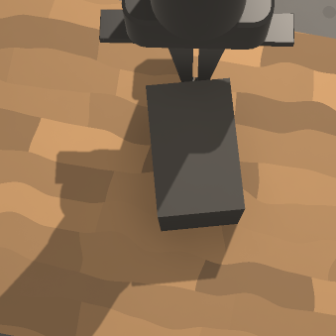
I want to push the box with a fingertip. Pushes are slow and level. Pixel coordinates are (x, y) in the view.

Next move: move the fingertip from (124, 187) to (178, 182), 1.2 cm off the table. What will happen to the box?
It slides, and turns counterclockwise by about 15° (seen from above).

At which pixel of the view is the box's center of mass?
(193, 158)

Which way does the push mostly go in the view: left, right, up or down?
right
